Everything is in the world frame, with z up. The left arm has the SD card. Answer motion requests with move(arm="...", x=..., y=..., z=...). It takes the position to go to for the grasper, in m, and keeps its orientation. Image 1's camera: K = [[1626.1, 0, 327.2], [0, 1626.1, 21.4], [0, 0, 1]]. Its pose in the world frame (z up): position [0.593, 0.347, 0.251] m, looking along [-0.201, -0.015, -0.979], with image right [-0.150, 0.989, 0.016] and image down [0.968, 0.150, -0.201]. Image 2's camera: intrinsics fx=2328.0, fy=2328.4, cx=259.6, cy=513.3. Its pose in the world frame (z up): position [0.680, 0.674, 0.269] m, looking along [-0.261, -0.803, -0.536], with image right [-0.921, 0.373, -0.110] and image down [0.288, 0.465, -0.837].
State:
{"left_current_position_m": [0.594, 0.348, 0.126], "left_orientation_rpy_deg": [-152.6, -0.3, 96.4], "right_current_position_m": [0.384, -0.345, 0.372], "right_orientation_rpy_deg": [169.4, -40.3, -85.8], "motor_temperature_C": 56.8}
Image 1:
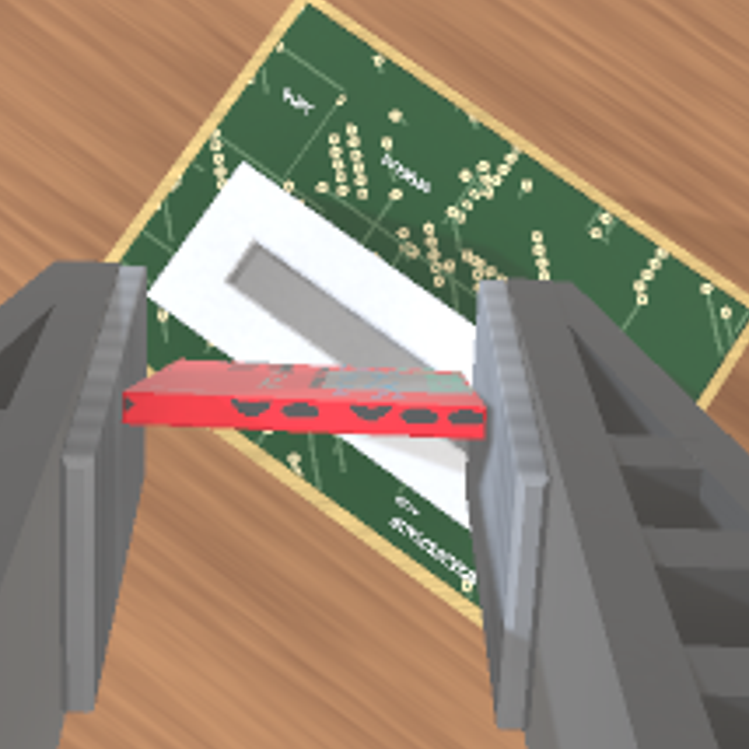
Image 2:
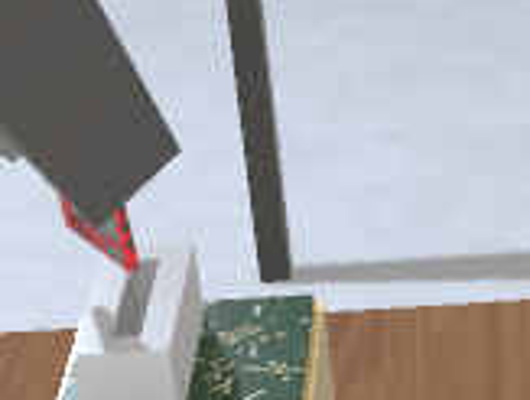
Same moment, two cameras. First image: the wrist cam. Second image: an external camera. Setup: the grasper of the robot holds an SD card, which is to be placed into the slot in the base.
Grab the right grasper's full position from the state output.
[0.384, -0.345, 0.372]
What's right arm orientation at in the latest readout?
[169.4, -40.3, -85.8]
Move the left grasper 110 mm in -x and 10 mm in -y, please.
move(arm="left", x=0.484, y=0.338, z=0.126)
